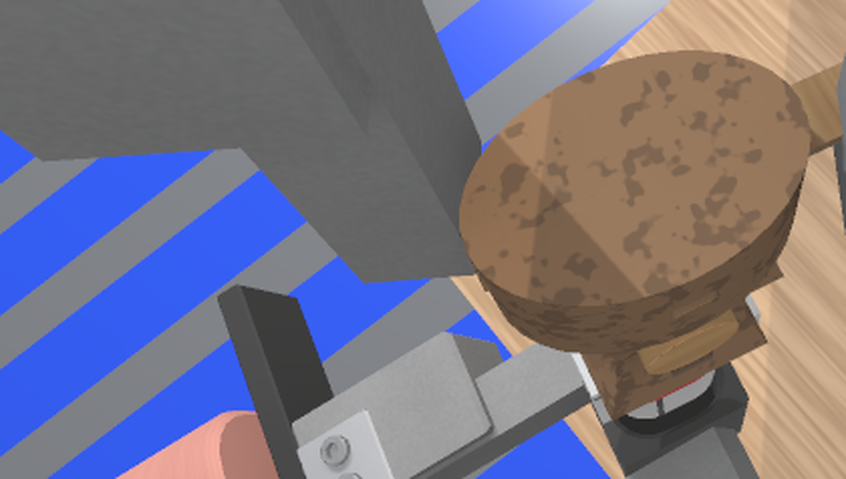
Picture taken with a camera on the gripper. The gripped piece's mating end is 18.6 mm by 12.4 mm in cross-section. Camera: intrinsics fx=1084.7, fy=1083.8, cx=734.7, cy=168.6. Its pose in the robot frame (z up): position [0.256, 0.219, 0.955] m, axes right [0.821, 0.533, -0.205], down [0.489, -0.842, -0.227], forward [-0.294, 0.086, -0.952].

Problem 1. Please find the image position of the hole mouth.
(664, 386)
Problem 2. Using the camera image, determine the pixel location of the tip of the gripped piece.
(662, 375)
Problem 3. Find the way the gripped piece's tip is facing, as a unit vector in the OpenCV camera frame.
[-0.03, 0.40, 0.91]
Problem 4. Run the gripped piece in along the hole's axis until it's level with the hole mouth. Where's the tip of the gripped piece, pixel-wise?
(663, 389)
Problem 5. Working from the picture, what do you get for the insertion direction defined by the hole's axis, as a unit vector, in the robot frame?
[-0.10, -0.28, -0.95]
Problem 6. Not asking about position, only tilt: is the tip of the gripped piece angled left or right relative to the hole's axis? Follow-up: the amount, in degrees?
0 deg
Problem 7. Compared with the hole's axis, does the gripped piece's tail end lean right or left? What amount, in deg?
0 deg
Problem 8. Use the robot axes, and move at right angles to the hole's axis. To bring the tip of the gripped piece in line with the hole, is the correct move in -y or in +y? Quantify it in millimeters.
0 mm
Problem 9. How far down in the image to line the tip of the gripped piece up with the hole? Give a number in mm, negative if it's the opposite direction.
0
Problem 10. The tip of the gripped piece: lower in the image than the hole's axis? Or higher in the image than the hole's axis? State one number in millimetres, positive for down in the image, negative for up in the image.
0
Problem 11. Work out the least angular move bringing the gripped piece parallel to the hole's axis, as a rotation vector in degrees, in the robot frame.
[0, 0, 0]
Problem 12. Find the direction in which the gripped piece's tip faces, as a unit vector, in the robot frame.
[-0.10, -0.28, -0.96]
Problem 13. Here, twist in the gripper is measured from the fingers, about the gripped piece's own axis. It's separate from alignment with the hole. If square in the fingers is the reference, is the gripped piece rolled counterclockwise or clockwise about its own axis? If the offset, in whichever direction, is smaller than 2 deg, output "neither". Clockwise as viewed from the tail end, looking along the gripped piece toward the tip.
Counterclockwise
